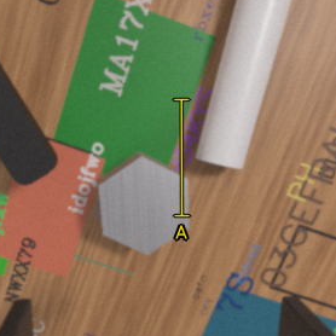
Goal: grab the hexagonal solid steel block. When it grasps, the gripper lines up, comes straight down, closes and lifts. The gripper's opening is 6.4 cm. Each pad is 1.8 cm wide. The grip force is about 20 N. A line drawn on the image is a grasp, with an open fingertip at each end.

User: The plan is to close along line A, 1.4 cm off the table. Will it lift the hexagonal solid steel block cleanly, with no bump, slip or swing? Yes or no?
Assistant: No
